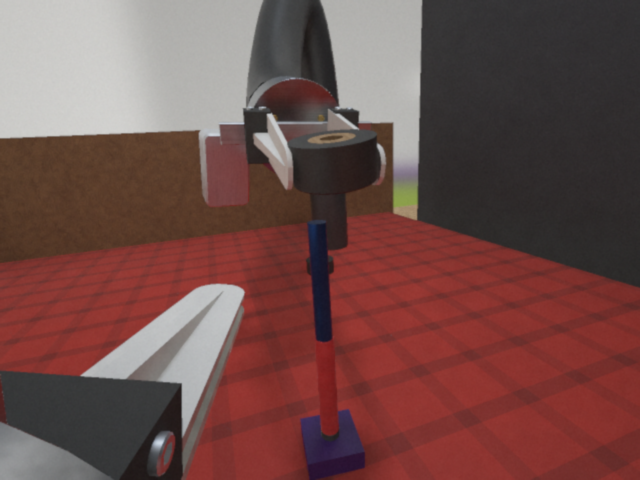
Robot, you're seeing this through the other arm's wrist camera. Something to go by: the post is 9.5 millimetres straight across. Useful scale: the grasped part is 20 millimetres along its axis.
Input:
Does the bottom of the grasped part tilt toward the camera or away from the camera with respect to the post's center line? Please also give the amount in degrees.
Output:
12° away
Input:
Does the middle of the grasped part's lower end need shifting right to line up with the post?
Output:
no
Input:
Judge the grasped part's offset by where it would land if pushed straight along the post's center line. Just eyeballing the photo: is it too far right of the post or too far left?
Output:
It's too far right.
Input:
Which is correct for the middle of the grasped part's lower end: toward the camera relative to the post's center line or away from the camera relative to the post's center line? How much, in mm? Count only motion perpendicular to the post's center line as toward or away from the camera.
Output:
Can't tell exactly from this view: somewhere between 0.0 mm and 10.0 mm away. I'd look again from closer, or from another side.
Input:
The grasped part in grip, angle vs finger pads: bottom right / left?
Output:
right
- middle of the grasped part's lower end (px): [335, 180]
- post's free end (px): [316, 222]
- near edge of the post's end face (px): [316, 224]
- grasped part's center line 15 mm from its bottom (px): [332, 149]
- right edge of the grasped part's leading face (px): [377, 176]
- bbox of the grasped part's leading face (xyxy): [293, 168, 378, 195]
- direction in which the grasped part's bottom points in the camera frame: [0.11, 0.88, 0.46]
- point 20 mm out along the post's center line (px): [314, 181]
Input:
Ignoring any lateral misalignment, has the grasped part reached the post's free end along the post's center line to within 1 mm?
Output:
no
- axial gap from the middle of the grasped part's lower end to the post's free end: 19.3 mm
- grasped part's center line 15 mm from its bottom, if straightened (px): [333, 148]
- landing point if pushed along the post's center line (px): [337, 219]
